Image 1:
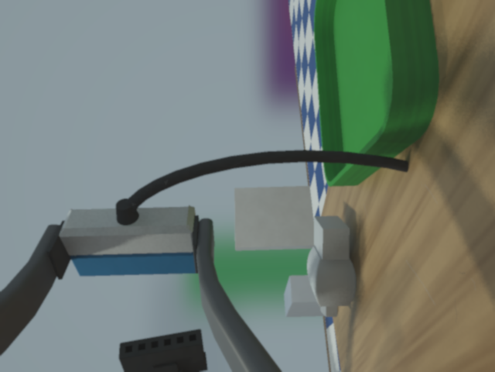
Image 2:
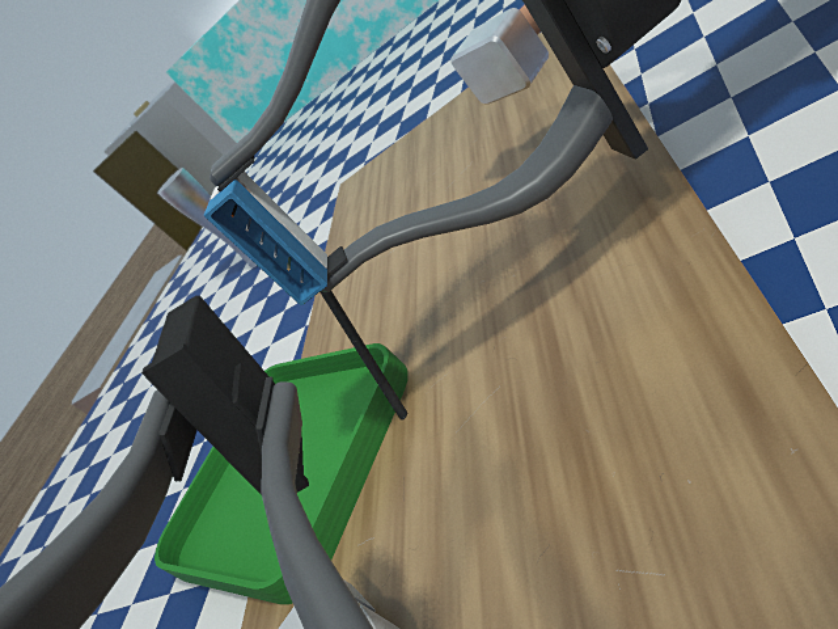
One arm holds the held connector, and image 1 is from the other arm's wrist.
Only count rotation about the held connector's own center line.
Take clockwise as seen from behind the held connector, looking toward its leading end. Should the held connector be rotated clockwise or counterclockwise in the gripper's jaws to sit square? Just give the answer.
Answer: clockwise
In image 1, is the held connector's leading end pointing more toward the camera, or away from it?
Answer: toward
